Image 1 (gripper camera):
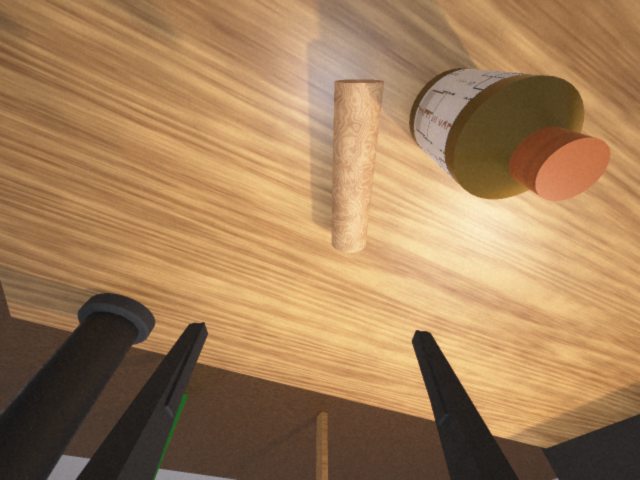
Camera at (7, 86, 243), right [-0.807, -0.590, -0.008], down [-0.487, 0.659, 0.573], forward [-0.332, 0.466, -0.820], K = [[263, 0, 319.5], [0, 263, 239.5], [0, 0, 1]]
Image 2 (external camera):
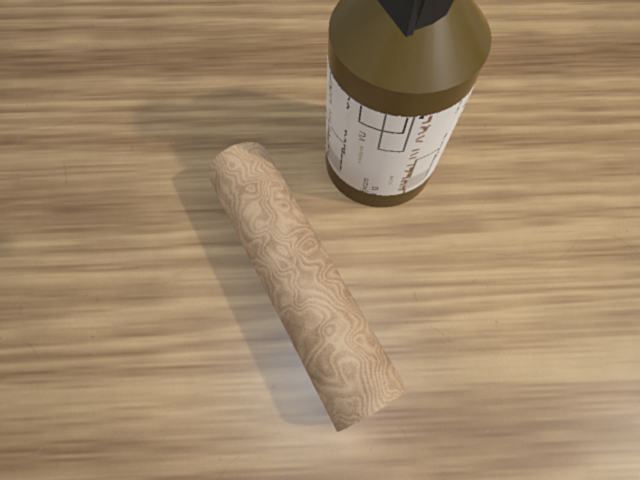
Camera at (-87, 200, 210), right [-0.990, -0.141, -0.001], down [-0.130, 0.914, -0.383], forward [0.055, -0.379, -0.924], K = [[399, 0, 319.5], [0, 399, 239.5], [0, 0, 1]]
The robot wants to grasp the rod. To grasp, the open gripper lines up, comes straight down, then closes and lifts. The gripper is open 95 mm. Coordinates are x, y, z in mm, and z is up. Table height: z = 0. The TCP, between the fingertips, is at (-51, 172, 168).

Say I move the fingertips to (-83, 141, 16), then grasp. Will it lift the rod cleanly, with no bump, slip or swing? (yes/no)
yes
